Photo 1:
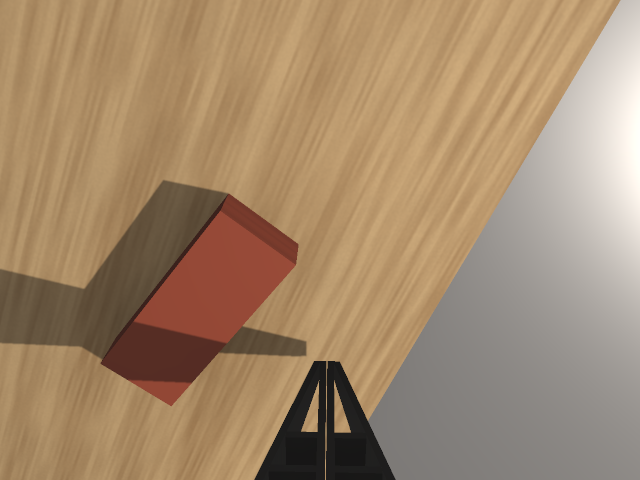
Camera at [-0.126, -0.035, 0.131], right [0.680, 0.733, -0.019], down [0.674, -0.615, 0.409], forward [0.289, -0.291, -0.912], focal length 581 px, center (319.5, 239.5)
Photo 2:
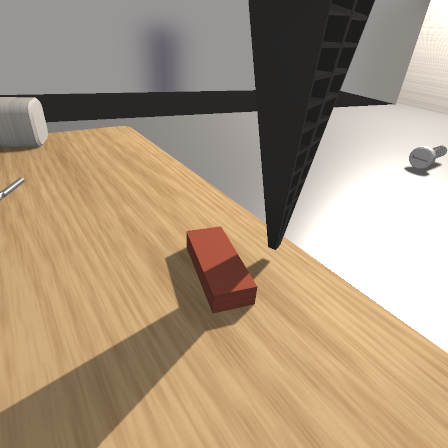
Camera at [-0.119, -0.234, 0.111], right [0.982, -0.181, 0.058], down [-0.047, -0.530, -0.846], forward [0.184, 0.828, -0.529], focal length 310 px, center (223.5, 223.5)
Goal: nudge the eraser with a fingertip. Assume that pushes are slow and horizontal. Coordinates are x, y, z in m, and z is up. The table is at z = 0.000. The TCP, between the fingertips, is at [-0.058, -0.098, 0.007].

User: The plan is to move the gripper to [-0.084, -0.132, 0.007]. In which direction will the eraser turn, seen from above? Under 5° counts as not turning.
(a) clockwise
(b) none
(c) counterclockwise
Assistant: a

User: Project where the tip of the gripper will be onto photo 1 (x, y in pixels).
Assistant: [165, 382]

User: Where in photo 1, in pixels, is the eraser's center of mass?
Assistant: [198, 304]

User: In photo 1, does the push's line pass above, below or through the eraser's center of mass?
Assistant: Below it

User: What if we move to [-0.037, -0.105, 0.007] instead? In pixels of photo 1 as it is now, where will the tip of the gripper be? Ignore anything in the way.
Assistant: [359, 432]
